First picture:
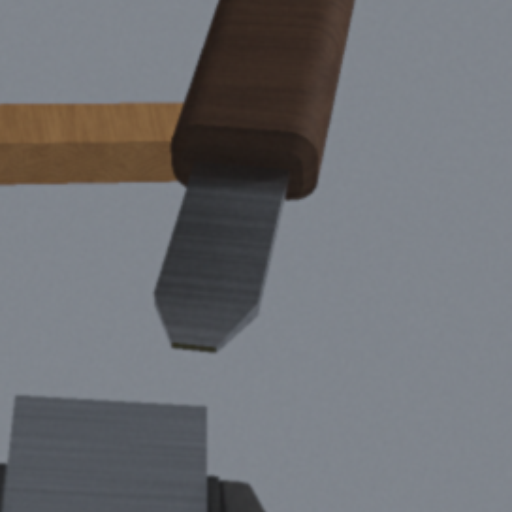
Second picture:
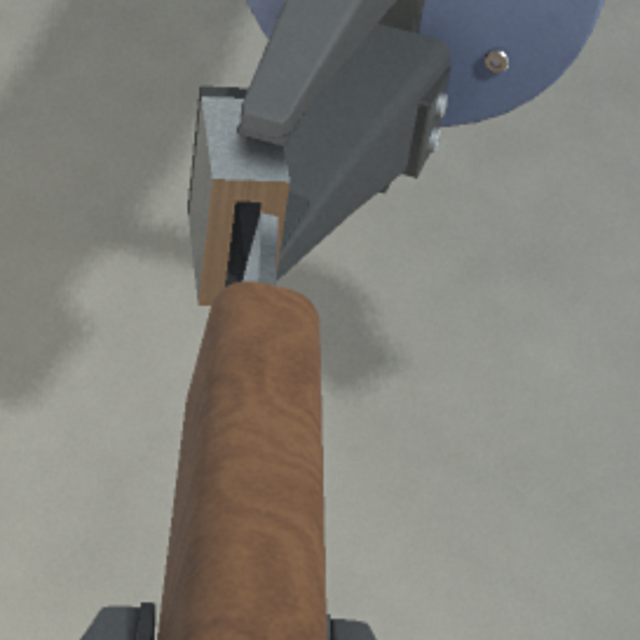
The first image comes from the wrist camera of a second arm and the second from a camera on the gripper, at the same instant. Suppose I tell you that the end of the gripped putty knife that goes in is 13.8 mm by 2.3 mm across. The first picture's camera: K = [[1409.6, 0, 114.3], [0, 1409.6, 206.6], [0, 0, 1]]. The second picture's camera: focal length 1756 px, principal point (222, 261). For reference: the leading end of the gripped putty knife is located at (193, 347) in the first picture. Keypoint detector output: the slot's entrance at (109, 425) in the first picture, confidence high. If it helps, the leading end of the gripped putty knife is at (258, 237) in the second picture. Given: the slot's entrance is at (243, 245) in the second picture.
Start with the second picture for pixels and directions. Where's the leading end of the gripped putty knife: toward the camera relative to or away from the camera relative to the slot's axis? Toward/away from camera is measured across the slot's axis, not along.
toward
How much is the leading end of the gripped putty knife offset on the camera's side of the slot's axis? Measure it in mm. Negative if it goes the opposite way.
10
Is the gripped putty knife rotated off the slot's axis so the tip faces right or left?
right
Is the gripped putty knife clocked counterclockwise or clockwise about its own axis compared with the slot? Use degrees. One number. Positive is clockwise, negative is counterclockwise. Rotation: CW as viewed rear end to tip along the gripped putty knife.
8
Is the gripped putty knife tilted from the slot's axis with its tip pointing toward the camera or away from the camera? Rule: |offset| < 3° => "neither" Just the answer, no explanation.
away
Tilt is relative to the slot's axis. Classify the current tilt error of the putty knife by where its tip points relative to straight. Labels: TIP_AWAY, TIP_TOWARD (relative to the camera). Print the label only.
TIP_AWAY
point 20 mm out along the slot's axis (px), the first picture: (117, 294)
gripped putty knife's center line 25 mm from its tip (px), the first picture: (228, 221)
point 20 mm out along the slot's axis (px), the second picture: (255, 329)
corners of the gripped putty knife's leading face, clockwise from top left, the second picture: (259, 217), (267, 219), (257, 256), (249, 254)
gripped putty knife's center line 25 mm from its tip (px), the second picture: (254, 317)
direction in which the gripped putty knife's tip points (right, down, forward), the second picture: [0.04, -0.41, 0.91]
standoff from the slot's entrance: 12 mm
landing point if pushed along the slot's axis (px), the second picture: (250, 188)
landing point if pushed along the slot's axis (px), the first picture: (192, 430)
